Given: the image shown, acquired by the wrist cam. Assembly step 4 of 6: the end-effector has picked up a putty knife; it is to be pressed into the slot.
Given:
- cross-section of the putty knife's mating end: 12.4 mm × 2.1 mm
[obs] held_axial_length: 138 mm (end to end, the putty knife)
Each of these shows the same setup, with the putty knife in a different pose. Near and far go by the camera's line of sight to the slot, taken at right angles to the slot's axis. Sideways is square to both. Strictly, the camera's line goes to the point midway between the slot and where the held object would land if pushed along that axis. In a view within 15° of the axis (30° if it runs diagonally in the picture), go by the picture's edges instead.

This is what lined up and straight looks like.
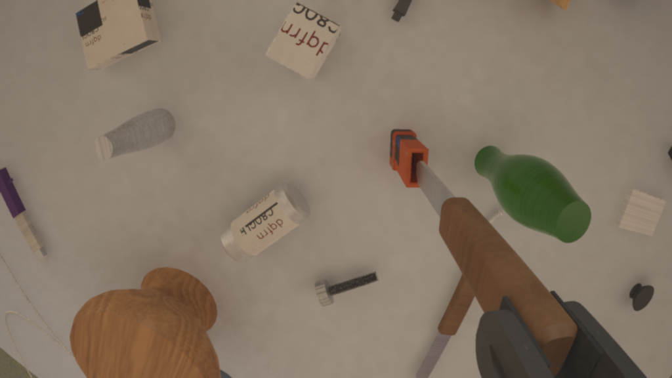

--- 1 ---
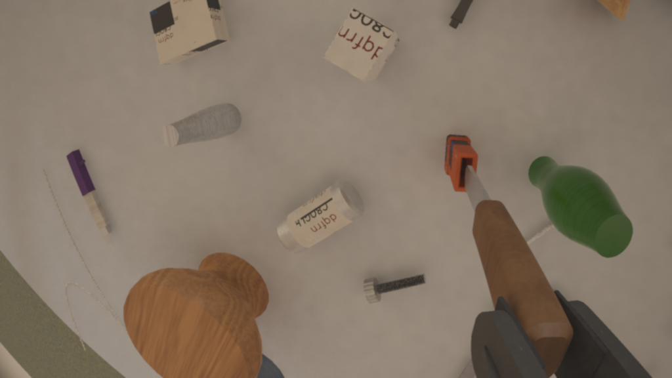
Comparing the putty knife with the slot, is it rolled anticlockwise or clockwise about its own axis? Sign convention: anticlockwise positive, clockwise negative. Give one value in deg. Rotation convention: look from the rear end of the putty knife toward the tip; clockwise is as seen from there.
0
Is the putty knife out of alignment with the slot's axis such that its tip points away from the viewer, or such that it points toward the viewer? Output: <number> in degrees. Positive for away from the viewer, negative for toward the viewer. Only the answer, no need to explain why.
0
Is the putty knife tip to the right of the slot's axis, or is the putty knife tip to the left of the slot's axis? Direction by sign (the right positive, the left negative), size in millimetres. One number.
0.0
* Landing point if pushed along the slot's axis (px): [466, 173]

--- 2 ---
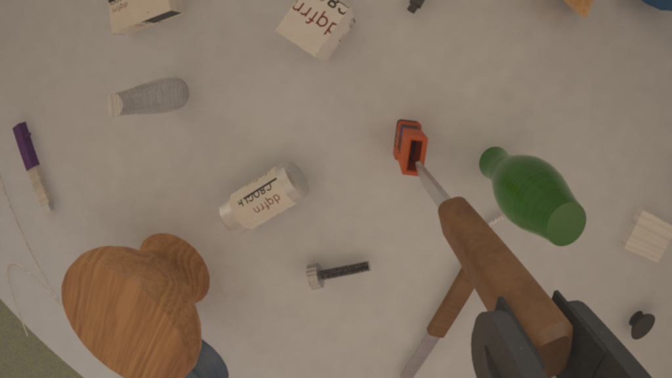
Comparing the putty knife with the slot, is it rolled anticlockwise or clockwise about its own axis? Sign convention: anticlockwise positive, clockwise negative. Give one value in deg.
24
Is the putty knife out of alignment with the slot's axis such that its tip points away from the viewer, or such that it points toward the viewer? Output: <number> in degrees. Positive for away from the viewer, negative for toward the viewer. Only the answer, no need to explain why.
-3
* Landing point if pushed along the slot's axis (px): [417, 167]

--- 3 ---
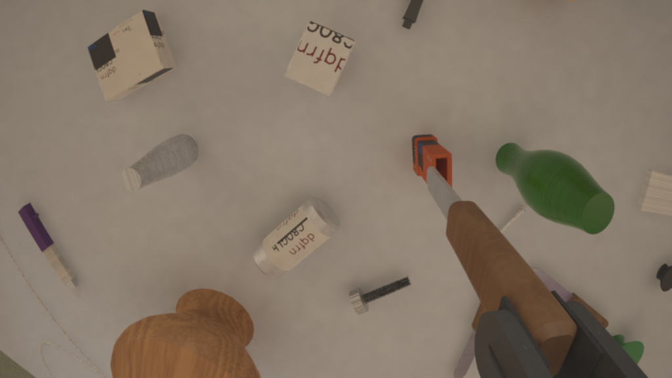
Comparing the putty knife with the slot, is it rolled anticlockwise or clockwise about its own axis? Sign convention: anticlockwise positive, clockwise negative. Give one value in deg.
-6
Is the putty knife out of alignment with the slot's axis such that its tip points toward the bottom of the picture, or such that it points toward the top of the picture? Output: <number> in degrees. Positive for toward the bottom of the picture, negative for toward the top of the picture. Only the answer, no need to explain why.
1
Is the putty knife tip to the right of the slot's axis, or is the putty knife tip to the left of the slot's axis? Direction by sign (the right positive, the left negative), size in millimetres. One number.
-8.3
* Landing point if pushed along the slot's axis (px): [427, 173]

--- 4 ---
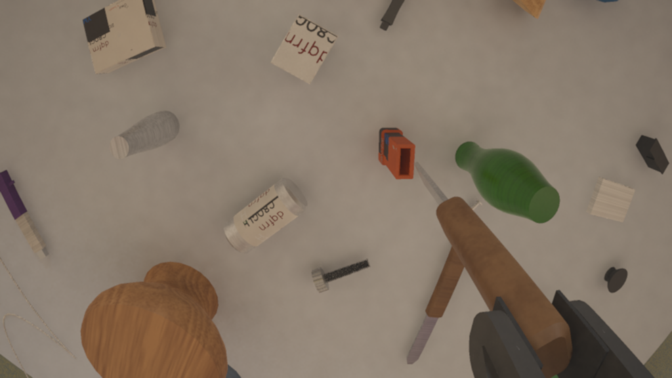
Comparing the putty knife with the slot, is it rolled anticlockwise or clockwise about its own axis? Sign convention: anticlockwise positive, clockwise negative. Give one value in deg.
29
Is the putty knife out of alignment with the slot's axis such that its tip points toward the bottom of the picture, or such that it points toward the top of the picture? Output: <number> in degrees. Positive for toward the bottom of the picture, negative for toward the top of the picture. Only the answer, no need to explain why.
0
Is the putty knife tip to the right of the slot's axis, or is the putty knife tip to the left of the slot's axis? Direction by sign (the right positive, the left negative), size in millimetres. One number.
-0.2
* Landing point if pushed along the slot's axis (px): [405, 156]

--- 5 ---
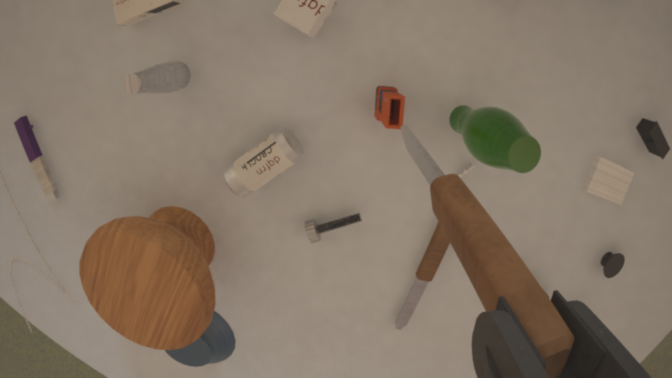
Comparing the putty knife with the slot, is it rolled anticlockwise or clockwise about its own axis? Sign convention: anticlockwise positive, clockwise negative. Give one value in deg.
17
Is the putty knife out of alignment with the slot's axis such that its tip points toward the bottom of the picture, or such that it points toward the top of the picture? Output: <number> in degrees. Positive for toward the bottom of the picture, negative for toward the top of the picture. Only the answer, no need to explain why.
-8
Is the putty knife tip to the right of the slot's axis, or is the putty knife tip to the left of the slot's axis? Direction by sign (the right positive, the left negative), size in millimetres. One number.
-3.7
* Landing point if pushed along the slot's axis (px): [389, 116]

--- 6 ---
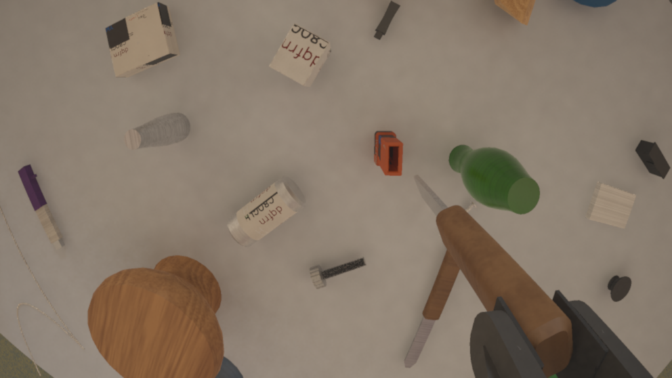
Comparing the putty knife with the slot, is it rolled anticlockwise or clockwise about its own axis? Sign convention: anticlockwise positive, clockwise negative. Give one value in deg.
24
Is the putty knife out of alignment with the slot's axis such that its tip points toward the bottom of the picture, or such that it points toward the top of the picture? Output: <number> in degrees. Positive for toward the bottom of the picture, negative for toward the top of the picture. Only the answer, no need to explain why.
0
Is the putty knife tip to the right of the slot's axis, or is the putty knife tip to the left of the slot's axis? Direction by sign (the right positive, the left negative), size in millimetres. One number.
6.2
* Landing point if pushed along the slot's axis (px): [403, 166]

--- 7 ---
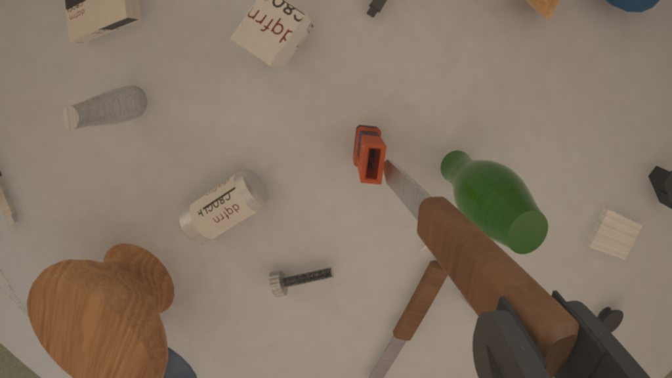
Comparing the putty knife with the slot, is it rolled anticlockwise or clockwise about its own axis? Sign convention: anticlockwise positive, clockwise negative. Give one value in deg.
6
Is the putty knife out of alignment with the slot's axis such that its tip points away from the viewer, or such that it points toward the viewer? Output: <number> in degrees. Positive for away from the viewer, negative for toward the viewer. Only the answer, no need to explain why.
-4
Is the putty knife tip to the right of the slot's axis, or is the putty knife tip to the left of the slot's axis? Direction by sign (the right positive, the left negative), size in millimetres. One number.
4.9
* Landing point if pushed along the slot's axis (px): [384, 166]
